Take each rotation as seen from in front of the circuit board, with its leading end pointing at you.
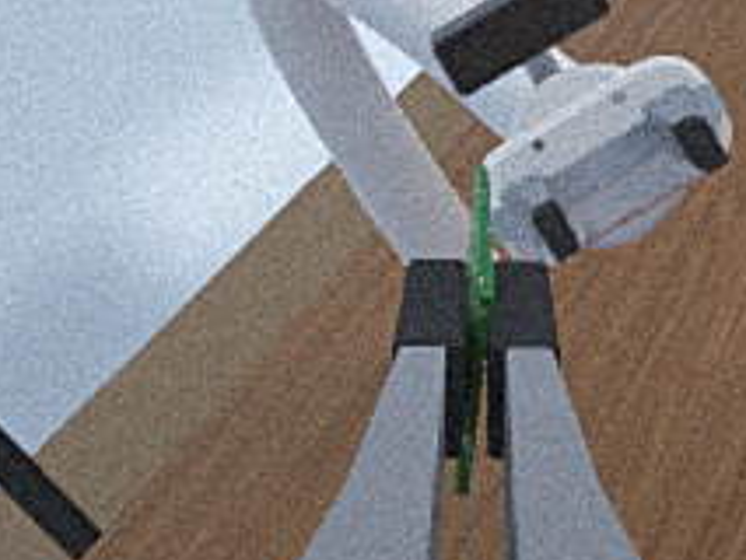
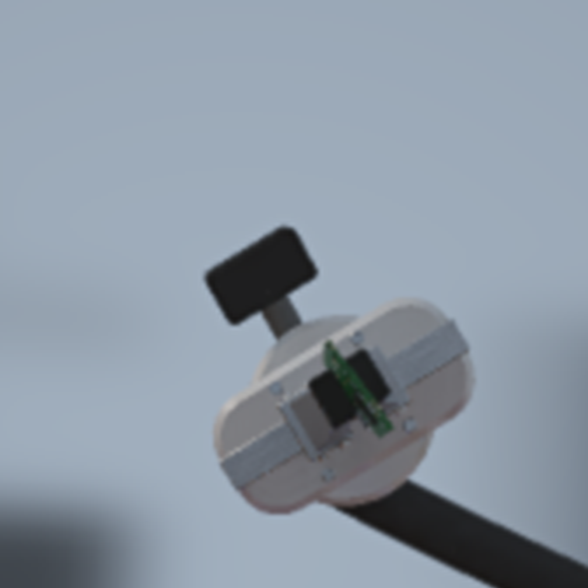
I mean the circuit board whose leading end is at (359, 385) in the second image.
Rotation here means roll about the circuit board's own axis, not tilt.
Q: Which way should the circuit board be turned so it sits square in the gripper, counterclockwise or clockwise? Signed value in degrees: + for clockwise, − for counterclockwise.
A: 6
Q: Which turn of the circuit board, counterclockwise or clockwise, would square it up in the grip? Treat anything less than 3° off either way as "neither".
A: clockwise
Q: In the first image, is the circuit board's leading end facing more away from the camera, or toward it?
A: away
